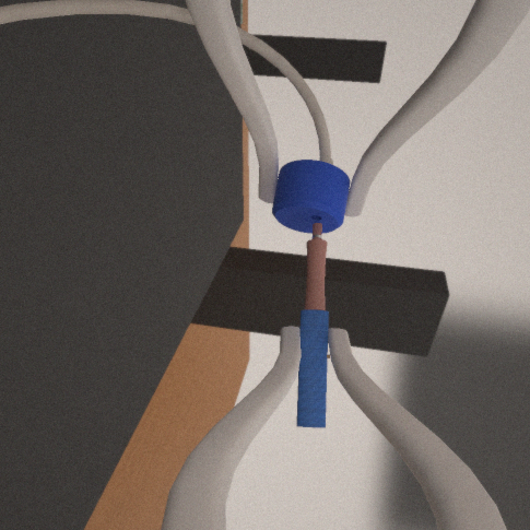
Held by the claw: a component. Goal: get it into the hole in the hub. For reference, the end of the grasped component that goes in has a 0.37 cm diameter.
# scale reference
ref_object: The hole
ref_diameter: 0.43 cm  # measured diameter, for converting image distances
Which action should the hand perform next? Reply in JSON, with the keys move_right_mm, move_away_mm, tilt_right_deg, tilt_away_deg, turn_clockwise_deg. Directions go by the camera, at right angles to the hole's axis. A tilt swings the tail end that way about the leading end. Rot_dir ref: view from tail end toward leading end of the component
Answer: {"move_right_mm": -1.0, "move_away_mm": -1.4, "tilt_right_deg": -8, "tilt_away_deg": 1, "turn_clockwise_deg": 0}
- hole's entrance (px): [316, 217]
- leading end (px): [317, 224]
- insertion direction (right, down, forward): [0.18, -0.98, 0.12]
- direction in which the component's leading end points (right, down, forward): [0.05, -0.99, 0.14]
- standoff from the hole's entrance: 2.1 mm
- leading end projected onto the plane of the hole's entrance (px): [318, 219]
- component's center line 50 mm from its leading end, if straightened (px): [295, 349]
